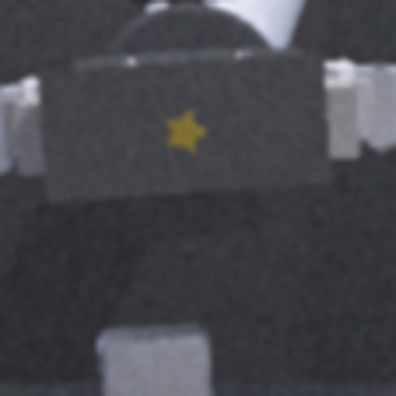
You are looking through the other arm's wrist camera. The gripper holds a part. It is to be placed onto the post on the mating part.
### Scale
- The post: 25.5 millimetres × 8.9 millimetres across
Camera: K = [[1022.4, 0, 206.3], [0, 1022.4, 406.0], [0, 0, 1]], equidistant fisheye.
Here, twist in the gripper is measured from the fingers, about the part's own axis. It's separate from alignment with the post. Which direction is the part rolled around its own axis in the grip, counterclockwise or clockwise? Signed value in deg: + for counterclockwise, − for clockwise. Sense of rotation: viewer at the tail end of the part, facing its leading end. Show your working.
Across its leading end, its midline runs from (128, 236) to (260, 226)
Square in the fingers, that would run from (128, 236) to (260, 226)
So it's rolled about 0°
=> 0
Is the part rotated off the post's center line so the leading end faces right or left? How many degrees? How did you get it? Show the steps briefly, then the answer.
Leading end at (194, 231)
30 mm back along its center line: (184, 99)
If it were straight, that would be at (186, 99)
The difference has a component of 2.0 px left
At about 4.5 px/mm, that's 2.0 / 4.5 = 0.4 mm
Its tail end leans asin(0.4 / 30) = 1° that way, so its leading end points right
=> 1 deg right
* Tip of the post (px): (152, 329)
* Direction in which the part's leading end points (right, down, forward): [0.07, 0.95, 0.31]
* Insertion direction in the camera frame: [0.05, 0.94, 0.35]
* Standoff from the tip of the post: 22.2 mm
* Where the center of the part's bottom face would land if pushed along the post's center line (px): (199, 324)
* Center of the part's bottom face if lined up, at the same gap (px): (146, 235)
